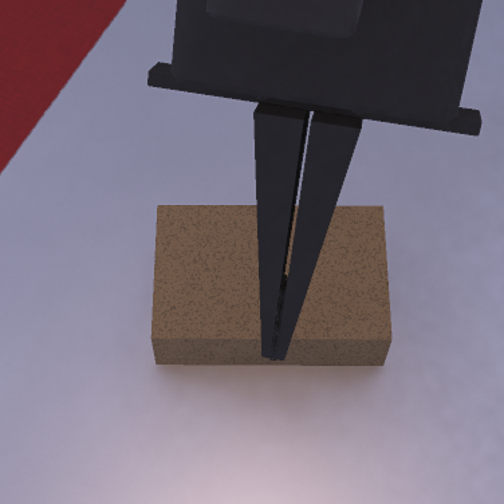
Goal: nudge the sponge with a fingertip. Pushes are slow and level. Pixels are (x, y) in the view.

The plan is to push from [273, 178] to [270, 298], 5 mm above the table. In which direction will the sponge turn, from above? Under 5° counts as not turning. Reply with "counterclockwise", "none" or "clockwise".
none
